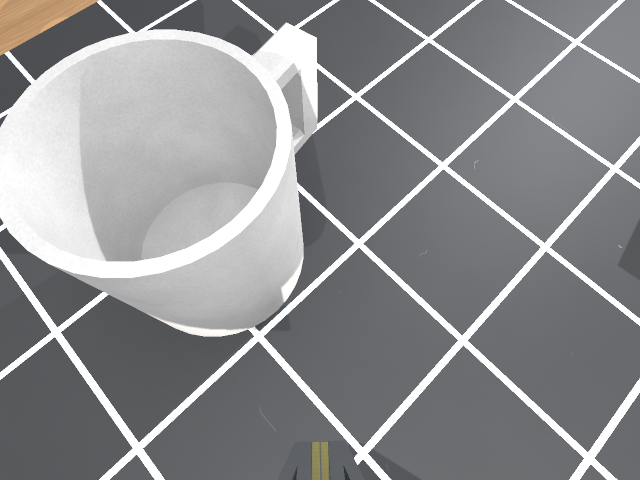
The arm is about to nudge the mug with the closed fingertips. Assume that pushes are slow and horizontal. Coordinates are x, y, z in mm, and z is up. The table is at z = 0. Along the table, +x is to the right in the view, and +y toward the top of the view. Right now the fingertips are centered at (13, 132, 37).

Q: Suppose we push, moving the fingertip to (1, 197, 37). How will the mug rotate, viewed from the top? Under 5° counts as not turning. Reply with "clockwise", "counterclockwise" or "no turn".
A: counterclockwise
